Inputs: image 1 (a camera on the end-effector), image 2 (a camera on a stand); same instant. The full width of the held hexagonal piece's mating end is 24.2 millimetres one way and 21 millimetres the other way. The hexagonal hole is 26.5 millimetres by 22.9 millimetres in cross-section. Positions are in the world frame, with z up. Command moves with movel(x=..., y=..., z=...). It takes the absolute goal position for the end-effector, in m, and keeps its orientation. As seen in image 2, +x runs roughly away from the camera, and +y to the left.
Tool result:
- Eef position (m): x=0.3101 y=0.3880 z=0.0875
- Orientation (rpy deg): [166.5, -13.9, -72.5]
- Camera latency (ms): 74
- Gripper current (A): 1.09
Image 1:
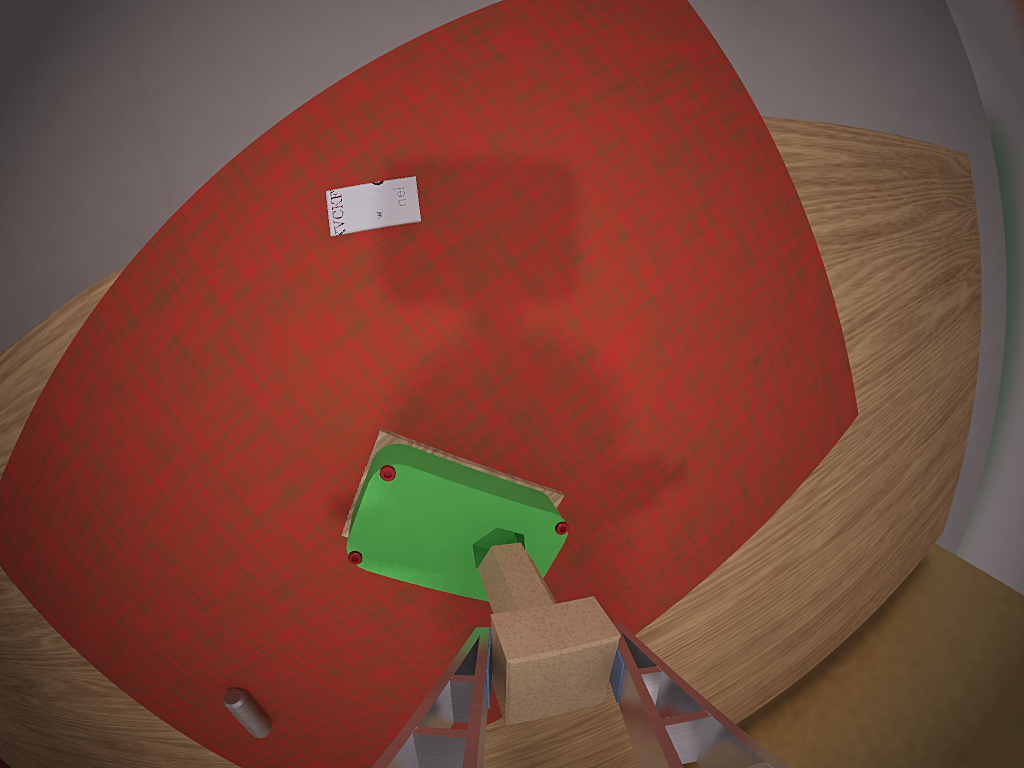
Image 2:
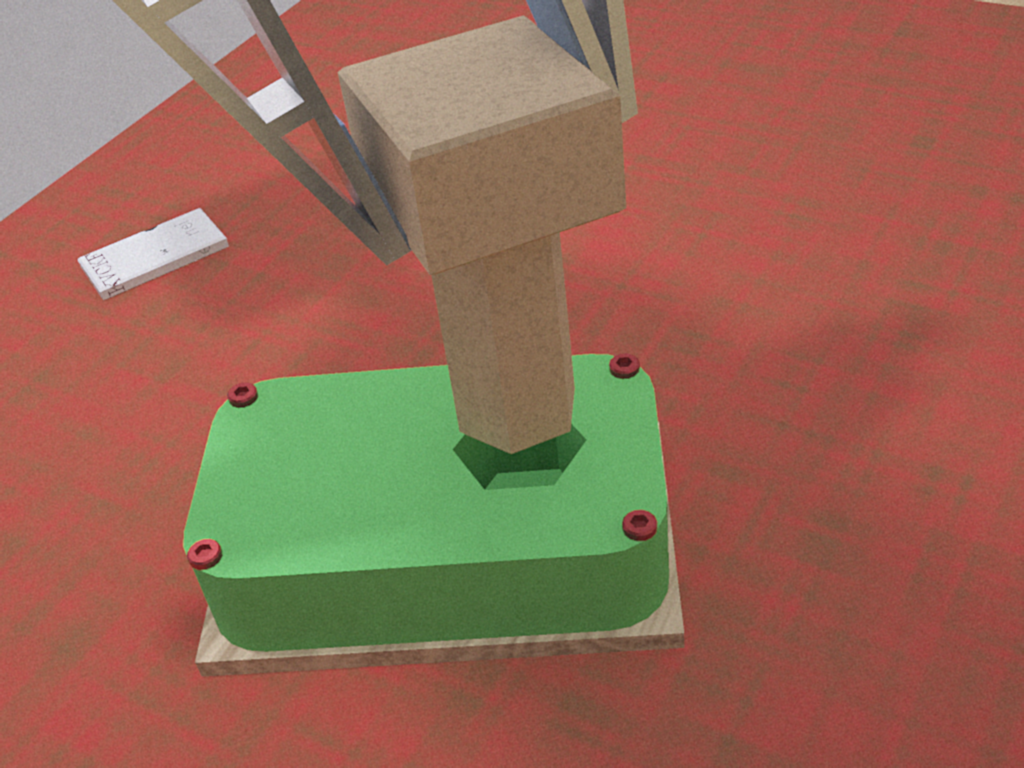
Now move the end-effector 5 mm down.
movel(x=0.3101, y=0.3880, z=0.0825)

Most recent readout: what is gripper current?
1.09 A
